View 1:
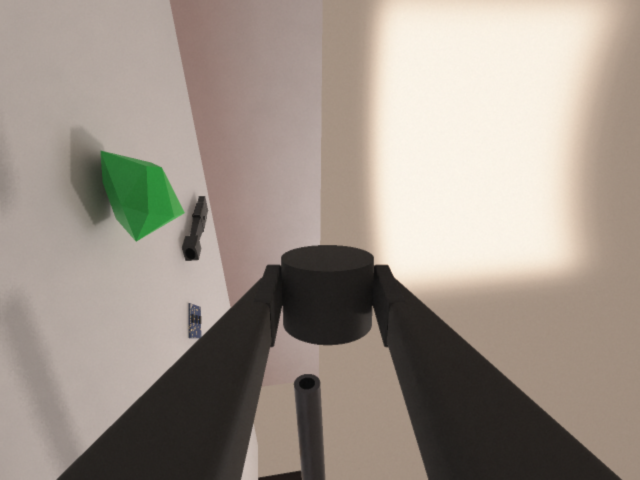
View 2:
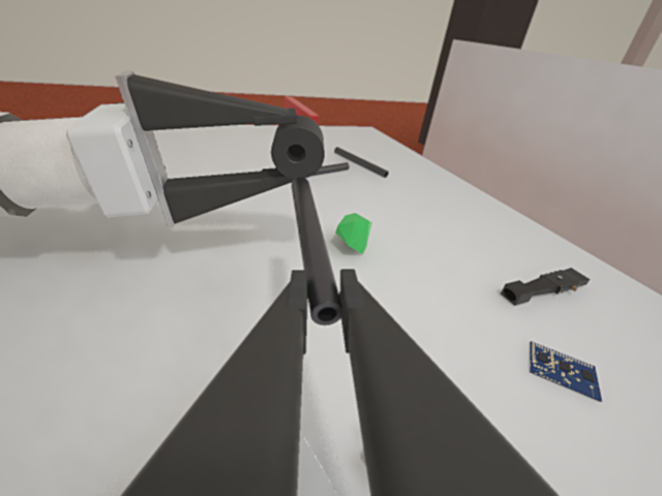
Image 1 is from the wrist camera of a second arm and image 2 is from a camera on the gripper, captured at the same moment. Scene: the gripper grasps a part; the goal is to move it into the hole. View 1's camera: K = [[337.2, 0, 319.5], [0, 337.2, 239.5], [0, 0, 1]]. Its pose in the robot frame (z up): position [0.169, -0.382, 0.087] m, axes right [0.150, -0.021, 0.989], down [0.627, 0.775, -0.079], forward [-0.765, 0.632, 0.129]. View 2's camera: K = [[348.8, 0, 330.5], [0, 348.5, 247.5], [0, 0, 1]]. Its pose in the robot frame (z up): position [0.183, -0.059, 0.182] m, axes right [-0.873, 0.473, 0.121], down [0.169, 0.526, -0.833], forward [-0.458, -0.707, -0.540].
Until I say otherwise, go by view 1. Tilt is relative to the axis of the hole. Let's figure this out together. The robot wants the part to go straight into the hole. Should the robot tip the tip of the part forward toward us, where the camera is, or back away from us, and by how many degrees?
Back away from us, 6 degrees.

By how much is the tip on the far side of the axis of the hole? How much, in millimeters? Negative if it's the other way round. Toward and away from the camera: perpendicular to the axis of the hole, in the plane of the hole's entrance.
3.2

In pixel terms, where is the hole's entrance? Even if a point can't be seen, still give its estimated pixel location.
(328, 323)

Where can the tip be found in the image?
(307, 383)

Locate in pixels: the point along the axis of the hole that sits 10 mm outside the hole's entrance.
(328, 345)

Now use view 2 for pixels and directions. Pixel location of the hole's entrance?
(296, 153)

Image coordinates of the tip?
(300, 186)

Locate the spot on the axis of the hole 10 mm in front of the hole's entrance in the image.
(295, 159)

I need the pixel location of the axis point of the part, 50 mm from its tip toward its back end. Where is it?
(308, 225)

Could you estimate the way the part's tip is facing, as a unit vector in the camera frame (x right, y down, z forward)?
[-0.15, -0.54, 0.83]

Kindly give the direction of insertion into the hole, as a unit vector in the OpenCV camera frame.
[-0.04, -0.58, 0.81]

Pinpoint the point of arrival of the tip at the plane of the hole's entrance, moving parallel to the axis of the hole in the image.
(301, 166)

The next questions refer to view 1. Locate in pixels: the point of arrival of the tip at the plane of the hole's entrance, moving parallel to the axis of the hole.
(306, 319)

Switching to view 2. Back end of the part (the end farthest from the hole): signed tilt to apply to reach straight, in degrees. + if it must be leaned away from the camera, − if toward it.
3°
